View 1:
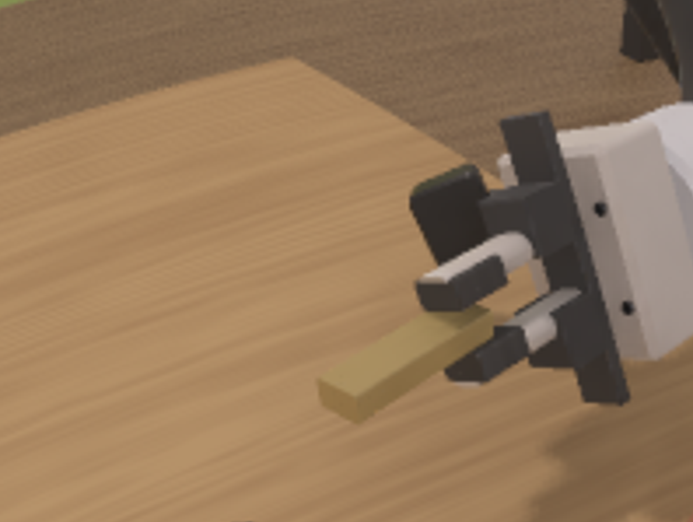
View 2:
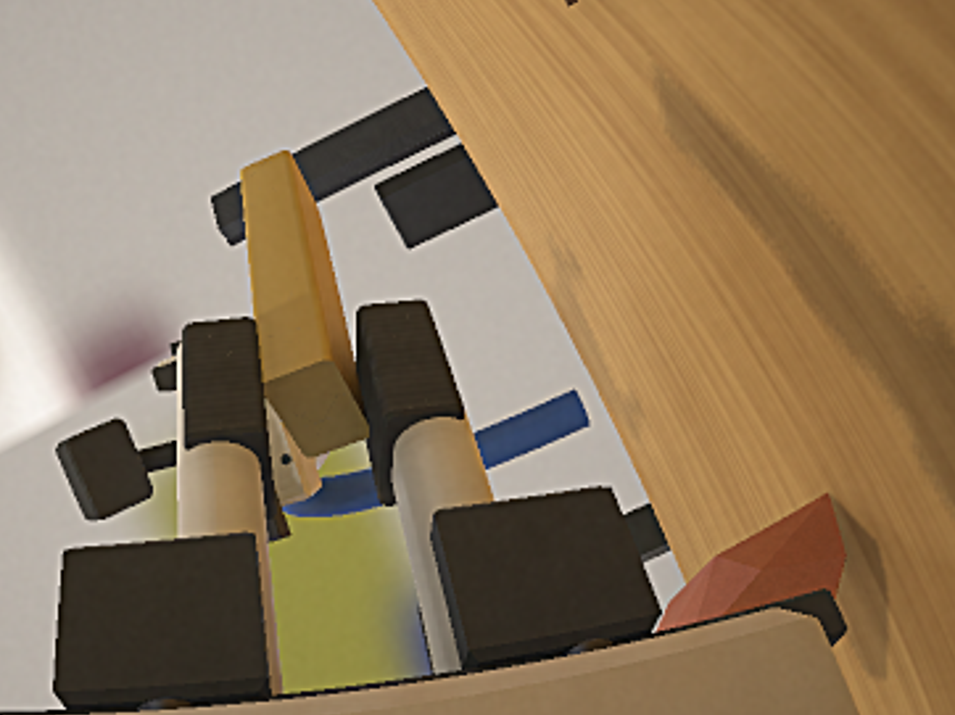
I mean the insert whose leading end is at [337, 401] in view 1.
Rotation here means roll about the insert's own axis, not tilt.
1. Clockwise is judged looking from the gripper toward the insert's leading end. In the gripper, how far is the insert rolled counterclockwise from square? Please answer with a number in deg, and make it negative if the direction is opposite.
20
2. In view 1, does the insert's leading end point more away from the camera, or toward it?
Toward
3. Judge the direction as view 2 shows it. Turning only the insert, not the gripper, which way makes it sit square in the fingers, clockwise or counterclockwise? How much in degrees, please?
Clockwise, 20 deg
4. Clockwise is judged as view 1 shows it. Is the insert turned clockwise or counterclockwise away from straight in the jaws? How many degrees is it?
Clockwise, 20 deg
